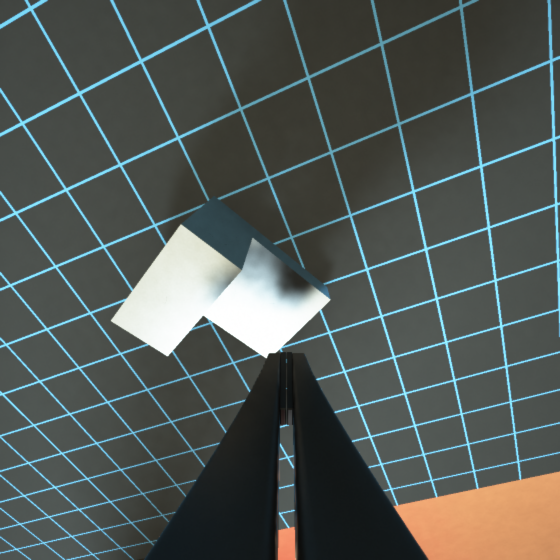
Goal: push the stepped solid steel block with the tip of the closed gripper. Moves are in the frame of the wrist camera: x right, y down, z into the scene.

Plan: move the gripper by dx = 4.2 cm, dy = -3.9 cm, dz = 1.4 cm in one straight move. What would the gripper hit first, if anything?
Nothing
